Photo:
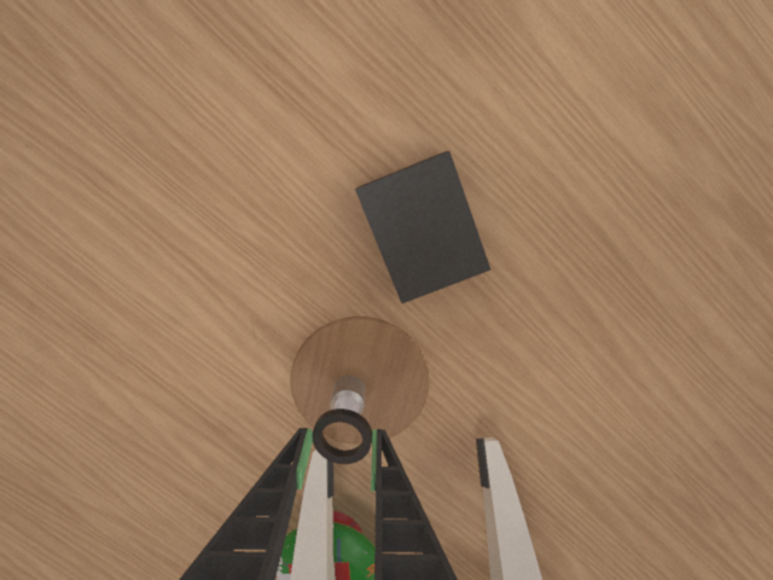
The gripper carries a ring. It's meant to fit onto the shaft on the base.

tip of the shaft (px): (346, 407)
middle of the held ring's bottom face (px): (343, 433)
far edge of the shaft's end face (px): (345, 419)
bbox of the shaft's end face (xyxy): [334, 396, 359, 419]
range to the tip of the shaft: 24.0 cm
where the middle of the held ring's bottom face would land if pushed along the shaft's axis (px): (347, 402)

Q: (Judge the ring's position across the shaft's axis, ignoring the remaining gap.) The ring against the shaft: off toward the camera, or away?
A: toward the camera

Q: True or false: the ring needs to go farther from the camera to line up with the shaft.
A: True

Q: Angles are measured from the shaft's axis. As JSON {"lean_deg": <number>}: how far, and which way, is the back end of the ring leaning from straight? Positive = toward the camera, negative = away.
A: {"lean_deg": -6}

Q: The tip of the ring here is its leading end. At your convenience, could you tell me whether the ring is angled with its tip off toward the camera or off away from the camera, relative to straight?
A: Toward
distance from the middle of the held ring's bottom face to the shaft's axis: 2.6 mm
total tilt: 8 degrees
